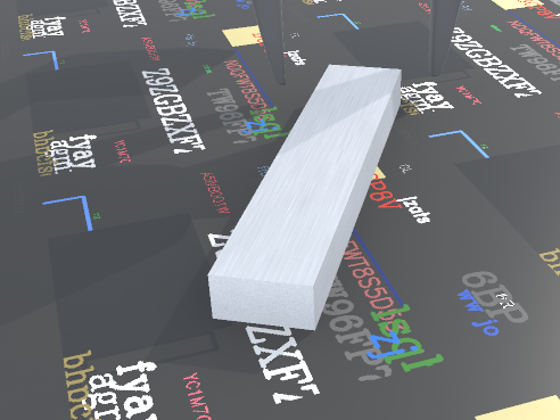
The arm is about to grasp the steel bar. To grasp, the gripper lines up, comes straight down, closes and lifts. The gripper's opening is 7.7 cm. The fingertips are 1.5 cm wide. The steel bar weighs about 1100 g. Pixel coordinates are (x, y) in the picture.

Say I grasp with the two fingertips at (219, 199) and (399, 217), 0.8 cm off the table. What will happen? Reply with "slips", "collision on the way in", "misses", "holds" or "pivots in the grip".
pivots in the grip
